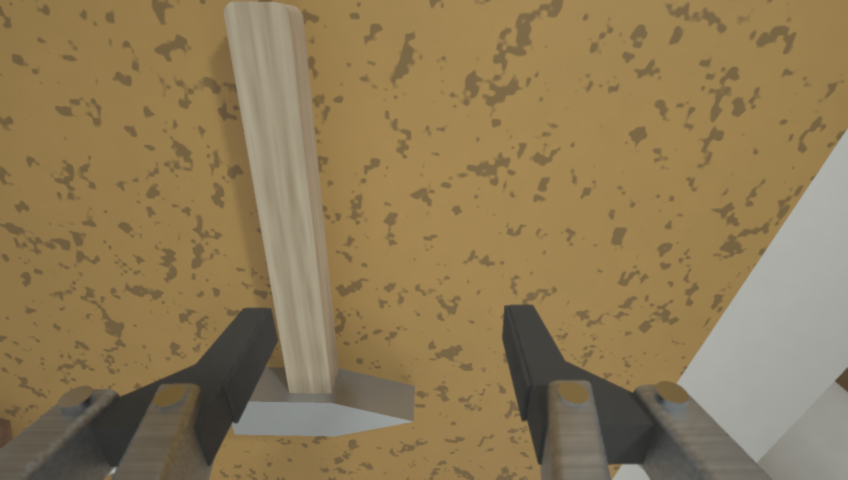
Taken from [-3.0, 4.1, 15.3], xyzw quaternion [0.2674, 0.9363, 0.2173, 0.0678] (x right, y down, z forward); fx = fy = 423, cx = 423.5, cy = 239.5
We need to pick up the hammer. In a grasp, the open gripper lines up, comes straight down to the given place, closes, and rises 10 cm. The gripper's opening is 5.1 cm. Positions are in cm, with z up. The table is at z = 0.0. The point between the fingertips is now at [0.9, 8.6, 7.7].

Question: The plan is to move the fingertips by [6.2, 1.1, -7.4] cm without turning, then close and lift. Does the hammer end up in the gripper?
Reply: Yes
